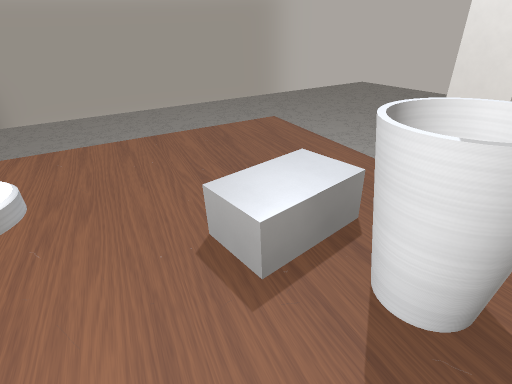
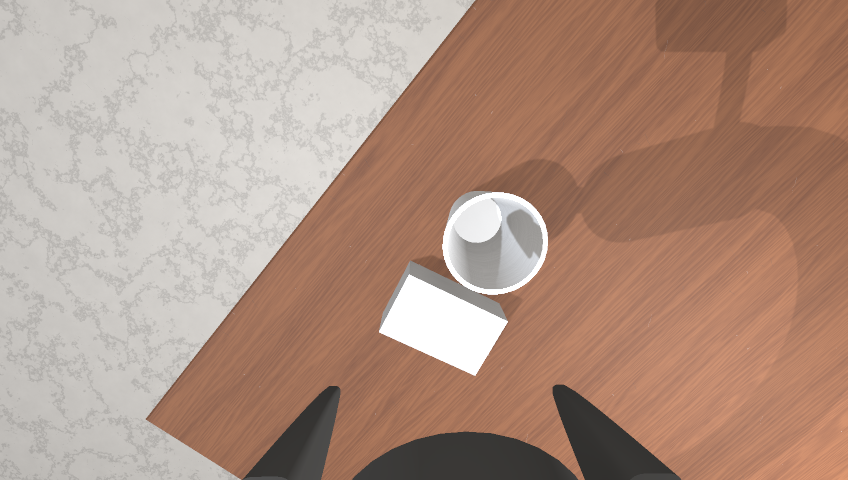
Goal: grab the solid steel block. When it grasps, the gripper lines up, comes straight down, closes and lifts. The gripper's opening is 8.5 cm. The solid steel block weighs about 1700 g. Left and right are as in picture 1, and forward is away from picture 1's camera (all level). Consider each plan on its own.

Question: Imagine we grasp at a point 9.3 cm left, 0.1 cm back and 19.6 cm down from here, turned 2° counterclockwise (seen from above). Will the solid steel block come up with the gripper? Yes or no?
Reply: No

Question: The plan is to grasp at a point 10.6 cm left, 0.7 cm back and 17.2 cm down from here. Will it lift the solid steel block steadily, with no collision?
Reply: No

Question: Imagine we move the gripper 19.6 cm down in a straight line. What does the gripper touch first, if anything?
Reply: The cup

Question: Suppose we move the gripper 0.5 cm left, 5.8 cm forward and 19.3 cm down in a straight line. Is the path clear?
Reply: No
